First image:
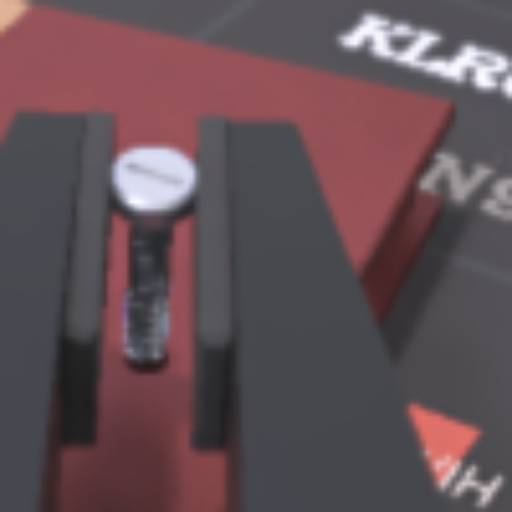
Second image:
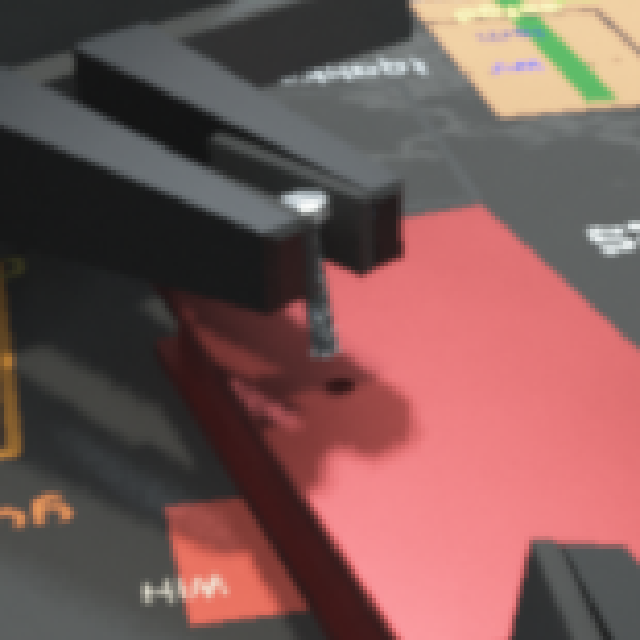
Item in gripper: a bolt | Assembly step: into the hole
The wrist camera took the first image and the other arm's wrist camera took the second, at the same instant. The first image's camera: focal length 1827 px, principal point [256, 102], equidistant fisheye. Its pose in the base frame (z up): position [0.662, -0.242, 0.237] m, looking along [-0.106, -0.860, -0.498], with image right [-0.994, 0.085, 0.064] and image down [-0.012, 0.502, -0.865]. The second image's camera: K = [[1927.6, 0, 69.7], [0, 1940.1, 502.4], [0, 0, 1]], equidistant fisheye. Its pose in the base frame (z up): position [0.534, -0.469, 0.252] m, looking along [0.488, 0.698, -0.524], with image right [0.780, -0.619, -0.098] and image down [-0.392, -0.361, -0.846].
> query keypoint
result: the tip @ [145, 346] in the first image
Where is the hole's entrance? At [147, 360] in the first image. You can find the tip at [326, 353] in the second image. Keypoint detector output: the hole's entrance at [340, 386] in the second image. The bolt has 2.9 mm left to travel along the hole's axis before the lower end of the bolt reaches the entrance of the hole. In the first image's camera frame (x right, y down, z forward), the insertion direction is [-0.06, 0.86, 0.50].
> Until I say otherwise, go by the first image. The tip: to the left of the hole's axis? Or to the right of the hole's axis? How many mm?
0.1 mm left
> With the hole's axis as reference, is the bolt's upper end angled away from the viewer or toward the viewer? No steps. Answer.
toward
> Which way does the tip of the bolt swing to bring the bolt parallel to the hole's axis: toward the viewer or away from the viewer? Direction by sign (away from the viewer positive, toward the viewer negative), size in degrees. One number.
-11
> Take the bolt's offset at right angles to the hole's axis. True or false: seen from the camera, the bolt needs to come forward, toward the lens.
False
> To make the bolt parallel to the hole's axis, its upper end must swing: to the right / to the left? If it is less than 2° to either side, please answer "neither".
neither
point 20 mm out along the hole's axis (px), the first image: [156, 119]
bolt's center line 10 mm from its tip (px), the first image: [150, 245]
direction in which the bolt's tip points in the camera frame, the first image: [-0.07, 0.75, 0.65]
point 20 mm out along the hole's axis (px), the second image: [333, 206]
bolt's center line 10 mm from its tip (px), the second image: [309, 260]
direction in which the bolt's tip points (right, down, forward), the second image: [0.21, 0.90, 0.38]
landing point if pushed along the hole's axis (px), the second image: [327, 378]
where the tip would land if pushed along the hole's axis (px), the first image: [144, 378]
